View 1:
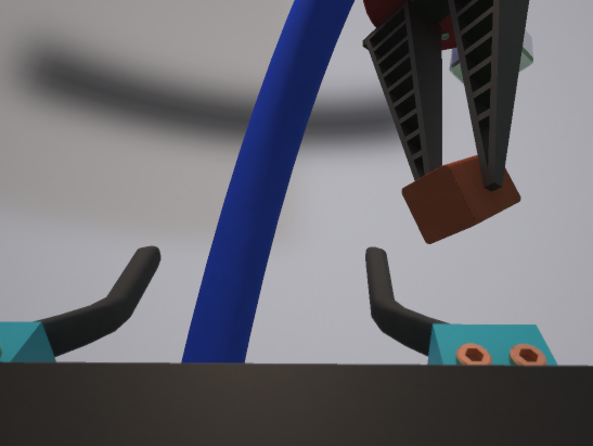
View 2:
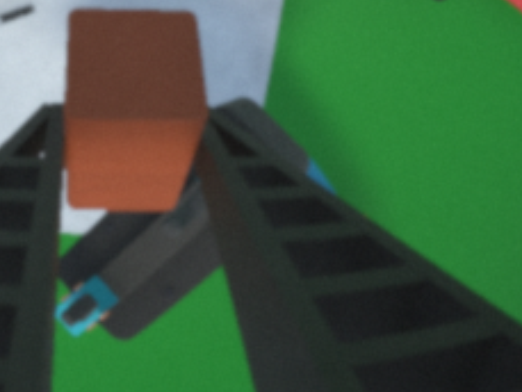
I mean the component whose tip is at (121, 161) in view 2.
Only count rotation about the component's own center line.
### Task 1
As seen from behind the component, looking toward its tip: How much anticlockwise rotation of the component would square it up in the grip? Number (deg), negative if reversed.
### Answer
0
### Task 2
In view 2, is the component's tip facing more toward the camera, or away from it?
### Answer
away
